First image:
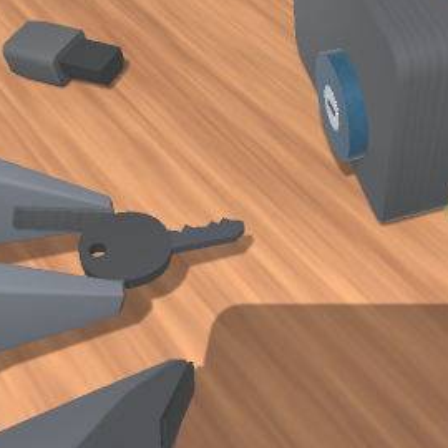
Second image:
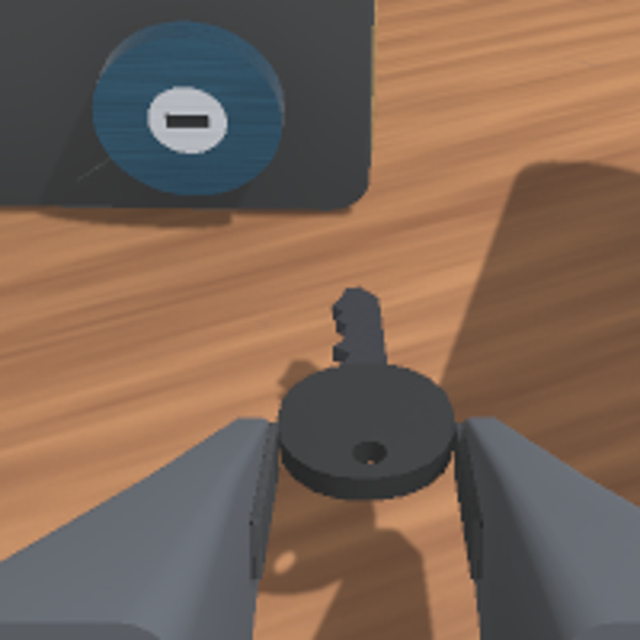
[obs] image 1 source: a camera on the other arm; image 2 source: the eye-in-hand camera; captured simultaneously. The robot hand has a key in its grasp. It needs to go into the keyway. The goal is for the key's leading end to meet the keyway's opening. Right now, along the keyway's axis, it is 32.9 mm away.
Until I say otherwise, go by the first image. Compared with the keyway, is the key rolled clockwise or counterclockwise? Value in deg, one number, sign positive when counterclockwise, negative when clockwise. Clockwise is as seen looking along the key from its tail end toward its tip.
0.9
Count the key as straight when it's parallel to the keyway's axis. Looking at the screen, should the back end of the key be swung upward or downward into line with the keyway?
downward
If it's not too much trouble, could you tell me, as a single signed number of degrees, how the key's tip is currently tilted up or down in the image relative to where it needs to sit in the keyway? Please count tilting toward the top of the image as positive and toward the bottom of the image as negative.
-4.1°
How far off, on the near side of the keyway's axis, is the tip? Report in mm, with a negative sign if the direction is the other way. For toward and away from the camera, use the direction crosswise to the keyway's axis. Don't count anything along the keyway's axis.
13
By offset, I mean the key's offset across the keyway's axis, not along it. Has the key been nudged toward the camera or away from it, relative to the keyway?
Toward it
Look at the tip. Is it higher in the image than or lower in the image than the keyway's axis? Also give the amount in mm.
26 mm lower
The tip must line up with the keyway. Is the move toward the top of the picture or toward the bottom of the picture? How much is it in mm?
26 mm up
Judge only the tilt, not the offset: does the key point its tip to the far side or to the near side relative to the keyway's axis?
Far side
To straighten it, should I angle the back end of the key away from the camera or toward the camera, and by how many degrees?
Away from the camera, 9.5 degrees
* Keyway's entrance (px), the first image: [331, 108]
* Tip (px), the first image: [243, 226]
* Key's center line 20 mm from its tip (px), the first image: [165, 241]
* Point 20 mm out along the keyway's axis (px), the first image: [263, 123]
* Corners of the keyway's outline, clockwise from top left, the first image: [327, 96], [335, 112], [335, 119], [327, 103]
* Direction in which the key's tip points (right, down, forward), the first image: [0.92, -0.18, 0.36]
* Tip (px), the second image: [353, 294]
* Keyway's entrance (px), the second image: [187, 121]
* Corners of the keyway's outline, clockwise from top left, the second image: [165, 114], [208, 114], [209, 127], [166, 127]
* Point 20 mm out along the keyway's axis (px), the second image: [169, 195]
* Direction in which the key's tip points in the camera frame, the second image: [-0.06, -0.46, 0.89]
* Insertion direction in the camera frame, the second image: [0.00, -0.60, 0.80]
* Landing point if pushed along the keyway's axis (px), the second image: [355, 160]
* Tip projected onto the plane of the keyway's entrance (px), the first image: [363, 196]
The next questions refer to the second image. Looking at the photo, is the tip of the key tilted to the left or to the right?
To the left.
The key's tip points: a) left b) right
a
